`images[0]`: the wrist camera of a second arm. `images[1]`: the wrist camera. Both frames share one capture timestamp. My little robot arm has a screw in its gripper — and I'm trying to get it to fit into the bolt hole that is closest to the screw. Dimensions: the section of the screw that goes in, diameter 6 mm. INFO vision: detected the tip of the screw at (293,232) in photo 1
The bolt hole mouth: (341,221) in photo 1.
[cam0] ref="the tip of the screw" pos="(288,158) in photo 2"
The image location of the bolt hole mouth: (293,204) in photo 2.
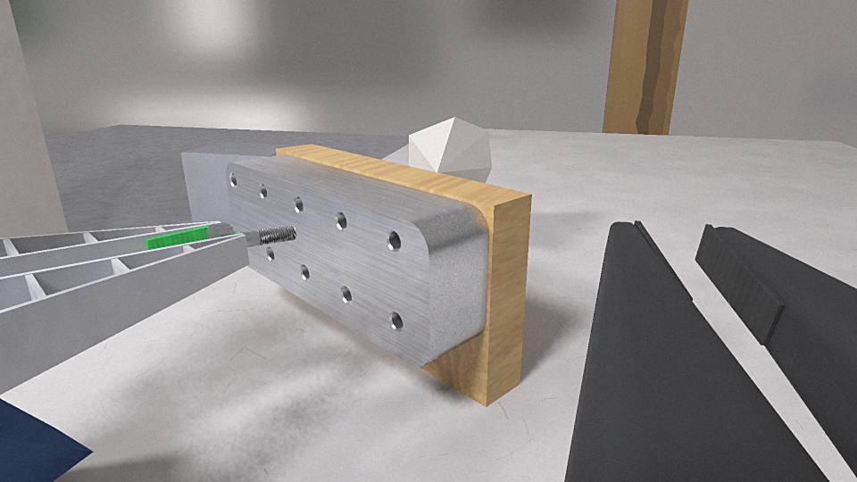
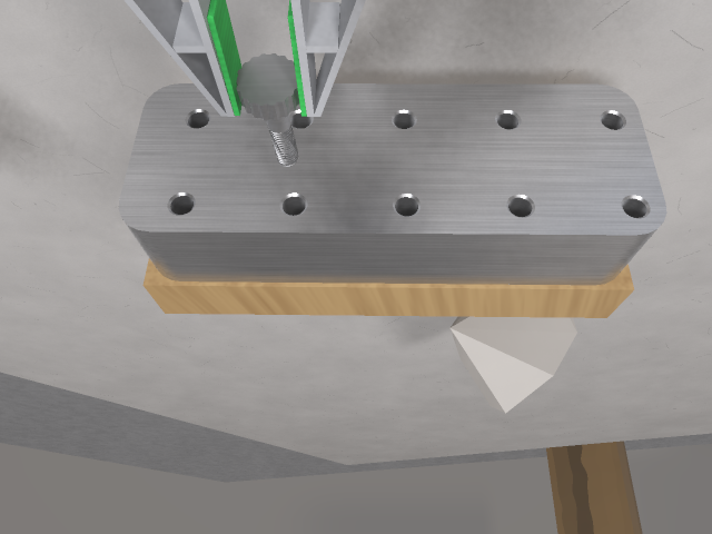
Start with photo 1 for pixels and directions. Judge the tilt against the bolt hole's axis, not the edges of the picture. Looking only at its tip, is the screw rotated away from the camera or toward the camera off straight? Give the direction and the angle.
Away from the camera, 3.1°

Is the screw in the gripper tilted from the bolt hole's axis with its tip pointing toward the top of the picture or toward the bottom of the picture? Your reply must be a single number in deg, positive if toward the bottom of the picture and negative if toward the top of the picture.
5.6

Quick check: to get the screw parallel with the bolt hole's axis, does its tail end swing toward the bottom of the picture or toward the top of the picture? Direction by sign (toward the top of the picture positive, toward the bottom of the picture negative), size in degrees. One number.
-5.6
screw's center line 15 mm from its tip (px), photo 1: (257,237)
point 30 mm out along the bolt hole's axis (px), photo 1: (276,238)
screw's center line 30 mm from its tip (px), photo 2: (268,83)
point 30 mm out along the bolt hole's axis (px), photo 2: (280,138)
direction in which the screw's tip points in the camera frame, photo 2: [0.03, 0.37, 0.93]
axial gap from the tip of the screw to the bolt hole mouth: 22.2 mm
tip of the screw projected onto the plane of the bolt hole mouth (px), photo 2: (296,204)
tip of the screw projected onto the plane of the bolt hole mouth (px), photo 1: (339,220)

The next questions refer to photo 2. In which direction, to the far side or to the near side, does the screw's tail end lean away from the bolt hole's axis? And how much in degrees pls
near side, 6.0°

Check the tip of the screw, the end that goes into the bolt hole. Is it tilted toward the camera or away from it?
Away from it
